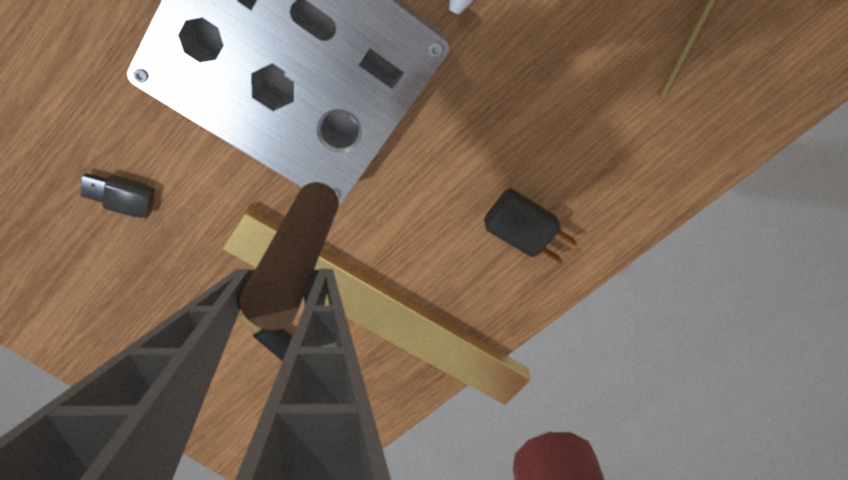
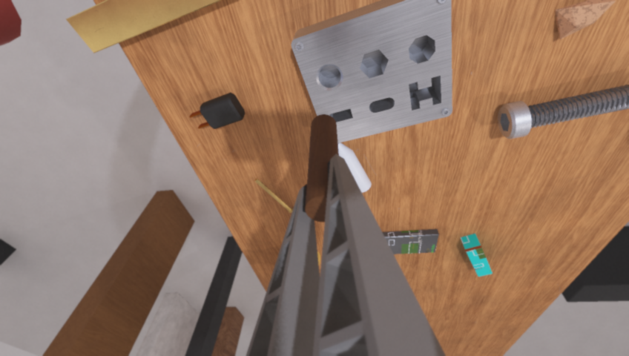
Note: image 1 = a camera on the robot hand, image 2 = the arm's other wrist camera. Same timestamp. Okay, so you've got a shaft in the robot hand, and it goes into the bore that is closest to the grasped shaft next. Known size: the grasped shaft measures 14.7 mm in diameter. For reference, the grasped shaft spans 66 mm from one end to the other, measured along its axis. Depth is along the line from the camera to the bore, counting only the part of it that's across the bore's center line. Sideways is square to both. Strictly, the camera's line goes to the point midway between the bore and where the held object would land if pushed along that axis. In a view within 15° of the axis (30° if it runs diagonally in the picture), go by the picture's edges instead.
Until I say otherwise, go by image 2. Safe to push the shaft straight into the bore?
No. Tilt the shaft's back end 2.2 degrees to the left and 2.4 degrees away from the viewer, pivoting on its tip. Shift the shaft 1.7 mm to the right and 1.3 mm away from the viewer. Then slide it straight in.
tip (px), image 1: (318, 201)
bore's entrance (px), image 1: (339, 131)
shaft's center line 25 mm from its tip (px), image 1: (302, 233)
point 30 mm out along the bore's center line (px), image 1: (331, 153)
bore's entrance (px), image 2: (329, 77)
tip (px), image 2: (323, 126)
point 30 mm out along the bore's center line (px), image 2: (328, 94)
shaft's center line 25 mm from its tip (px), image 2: (323, 150)
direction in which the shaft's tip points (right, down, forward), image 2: [0.00, -0.64, 0.77]
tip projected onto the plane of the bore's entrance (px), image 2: (327, 76)
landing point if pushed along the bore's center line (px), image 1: (339, 136)
